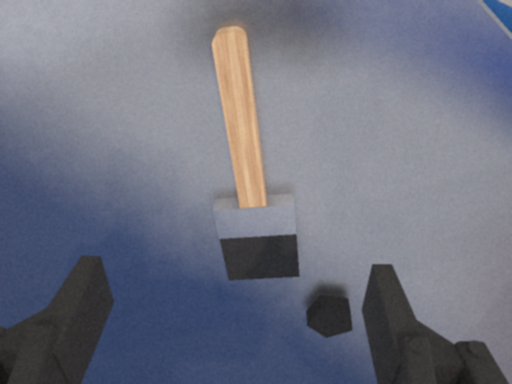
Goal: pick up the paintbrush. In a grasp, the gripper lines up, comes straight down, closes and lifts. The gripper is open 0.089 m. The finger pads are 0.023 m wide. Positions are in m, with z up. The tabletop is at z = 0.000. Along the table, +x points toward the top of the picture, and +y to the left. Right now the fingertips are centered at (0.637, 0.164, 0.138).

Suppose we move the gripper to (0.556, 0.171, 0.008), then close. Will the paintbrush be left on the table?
No

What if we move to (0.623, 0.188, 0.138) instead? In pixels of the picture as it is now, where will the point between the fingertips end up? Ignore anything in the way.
(171, 309)

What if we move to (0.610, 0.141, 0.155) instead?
(300, 378)

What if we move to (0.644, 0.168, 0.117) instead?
(228, 229)

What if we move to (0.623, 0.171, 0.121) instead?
(221, 276)

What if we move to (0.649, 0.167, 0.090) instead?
(236, 178)

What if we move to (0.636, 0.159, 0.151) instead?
(247, 319)

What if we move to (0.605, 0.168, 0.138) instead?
(229, 340)

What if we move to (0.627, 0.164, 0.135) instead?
(237, 298)
